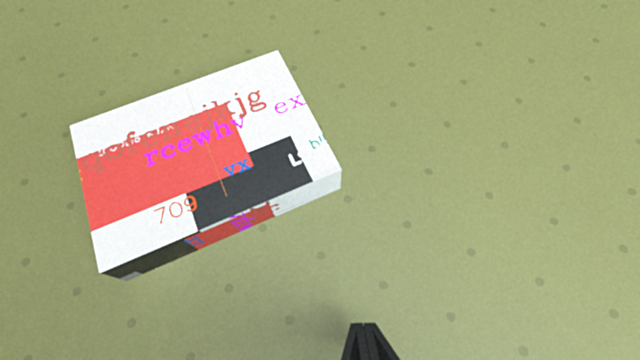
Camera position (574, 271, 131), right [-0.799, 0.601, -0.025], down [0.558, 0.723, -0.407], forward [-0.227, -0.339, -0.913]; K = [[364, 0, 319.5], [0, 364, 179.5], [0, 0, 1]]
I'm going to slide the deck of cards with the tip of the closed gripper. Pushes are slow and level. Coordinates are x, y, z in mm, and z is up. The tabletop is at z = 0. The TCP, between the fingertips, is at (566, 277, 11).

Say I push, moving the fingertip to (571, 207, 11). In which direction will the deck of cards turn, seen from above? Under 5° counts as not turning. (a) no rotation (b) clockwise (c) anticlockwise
a

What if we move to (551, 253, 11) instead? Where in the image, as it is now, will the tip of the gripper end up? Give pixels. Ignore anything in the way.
(351, 251)

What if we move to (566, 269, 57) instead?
(356, 305)
